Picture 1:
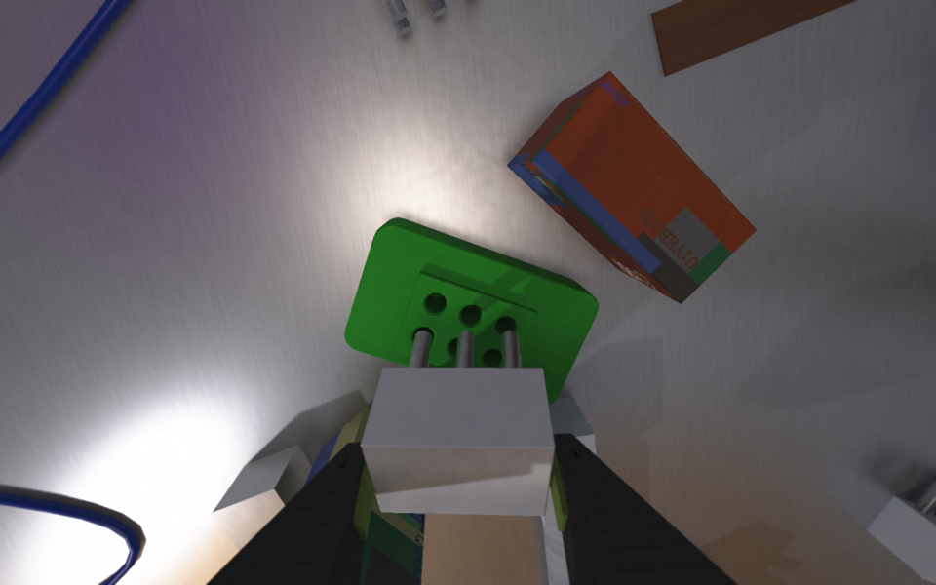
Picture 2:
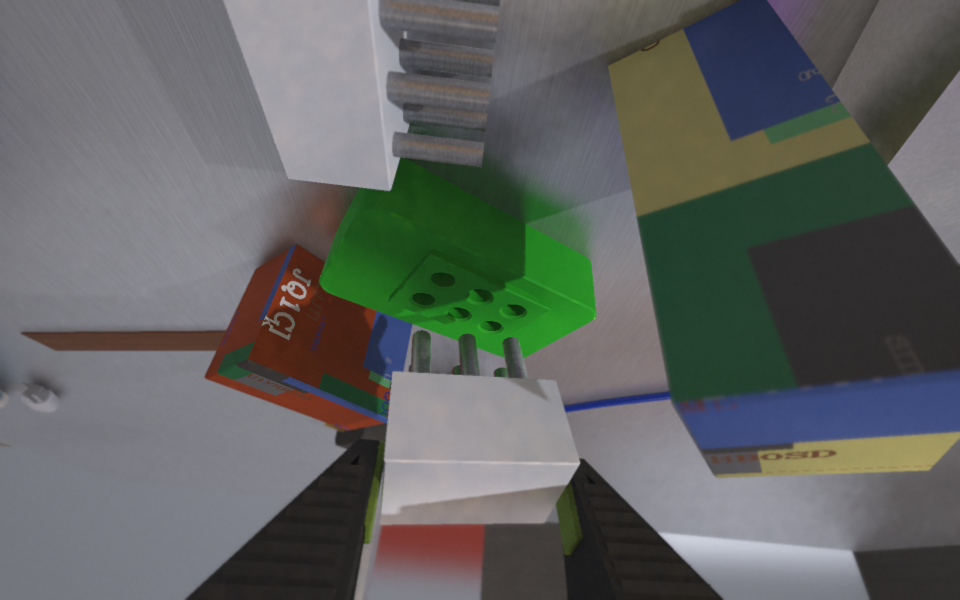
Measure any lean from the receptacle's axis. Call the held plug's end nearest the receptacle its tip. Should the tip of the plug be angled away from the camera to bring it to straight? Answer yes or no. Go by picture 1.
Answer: yes
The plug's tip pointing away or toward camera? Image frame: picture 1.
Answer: toward
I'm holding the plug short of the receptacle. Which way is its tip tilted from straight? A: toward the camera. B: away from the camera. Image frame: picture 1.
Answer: A
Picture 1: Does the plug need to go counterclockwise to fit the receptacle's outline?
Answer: No
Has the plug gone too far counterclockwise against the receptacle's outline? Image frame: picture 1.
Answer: Yes
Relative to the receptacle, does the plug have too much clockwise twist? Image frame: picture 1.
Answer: No.
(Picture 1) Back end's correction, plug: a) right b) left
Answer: a
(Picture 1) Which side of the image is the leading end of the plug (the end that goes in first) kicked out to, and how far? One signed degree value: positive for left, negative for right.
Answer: -7.2°
